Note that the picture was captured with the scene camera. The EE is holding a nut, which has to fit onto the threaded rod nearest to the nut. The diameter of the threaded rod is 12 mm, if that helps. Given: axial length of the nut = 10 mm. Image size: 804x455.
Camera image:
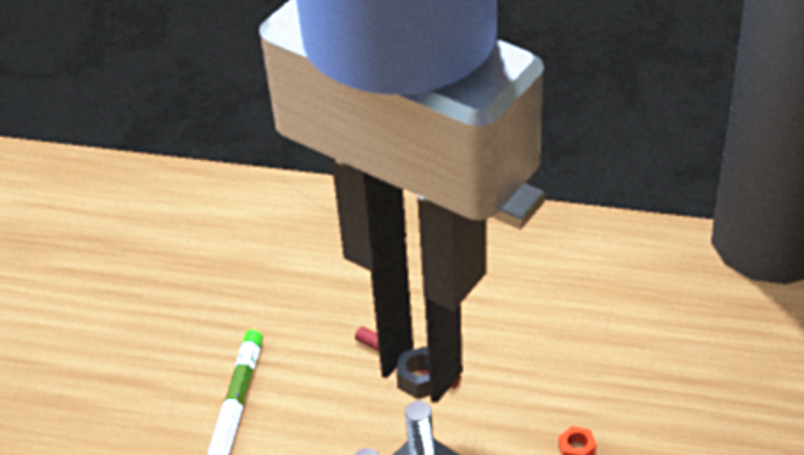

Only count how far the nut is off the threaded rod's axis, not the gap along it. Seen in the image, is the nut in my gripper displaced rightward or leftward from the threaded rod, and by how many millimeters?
Rightward, 2.5 mm
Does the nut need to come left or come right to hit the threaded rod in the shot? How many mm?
Left, 2.5 mm
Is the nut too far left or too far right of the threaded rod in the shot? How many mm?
Right, 2.5 mm
